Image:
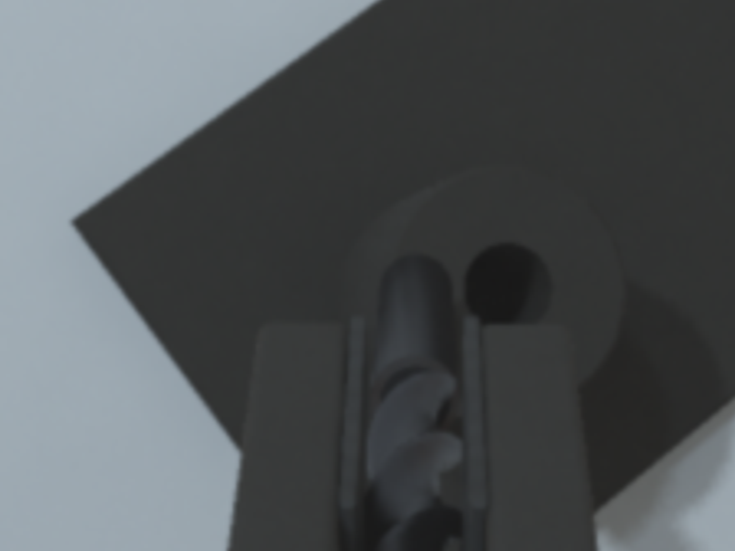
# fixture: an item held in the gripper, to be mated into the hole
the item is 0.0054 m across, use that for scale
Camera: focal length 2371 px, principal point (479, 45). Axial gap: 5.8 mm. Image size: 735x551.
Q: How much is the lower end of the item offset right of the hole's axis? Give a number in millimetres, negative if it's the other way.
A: -9
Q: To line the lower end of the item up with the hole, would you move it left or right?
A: Right
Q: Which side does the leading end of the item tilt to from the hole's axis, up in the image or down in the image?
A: Up
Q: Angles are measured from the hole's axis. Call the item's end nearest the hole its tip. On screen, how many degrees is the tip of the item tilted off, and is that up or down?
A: 15°, up
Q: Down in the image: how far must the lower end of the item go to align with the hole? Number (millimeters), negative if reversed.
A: 0
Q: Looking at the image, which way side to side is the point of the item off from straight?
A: Right
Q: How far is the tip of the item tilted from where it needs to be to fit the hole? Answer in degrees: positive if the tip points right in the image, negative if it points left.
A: +11°
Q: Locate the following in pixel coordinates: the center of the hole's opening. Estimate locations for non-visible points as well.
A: (508, 288)
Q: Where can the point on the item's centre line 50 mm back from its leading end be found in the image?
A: (414, 480)
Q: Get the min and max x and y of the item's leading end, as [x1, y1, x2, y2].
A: [387, 259, 445, 316]
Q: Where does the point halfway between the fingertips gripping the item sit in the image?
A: (413, 518)
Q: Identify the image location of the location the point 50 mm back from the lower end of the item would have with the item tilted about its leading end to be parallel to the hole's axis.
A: (607, 232)
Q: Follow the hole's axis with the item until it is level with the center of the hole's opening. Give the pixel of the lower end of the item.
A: (400, 292)
